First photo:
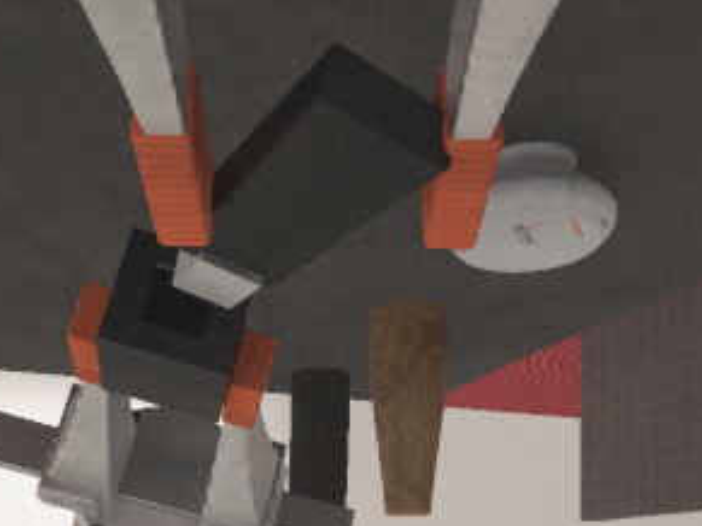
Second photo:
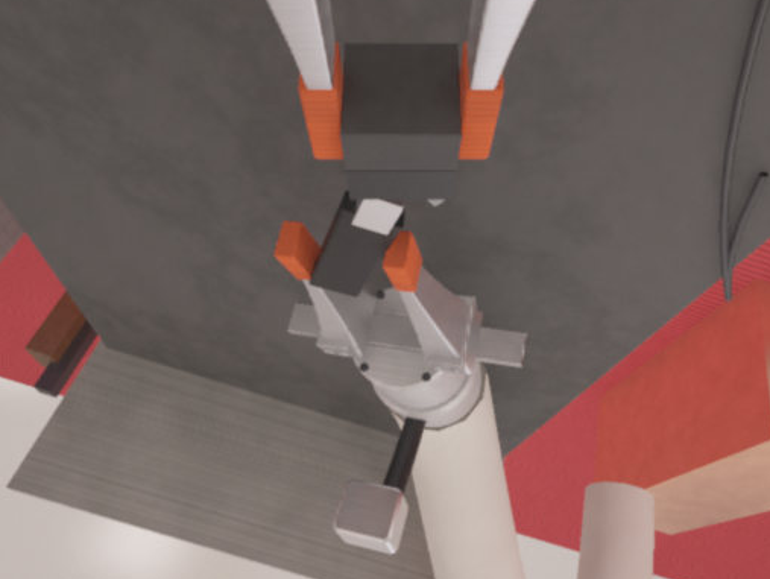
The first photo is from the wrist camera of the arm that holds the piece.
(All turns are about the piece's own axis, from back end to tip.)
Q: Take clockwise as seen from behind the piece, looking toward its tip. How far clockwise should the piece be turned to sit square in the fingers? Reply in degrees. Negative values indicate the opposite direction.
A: -11

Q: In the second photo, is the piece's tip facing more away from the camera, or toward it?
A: toward

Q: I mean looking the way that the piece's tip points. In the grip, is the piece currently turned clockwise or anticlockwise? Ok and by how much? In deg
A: 11° clockwise

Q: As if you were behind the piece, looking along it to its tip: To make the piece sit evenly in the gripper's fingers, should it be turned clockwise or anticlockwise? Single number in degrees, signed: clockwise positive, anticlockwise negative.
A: -11
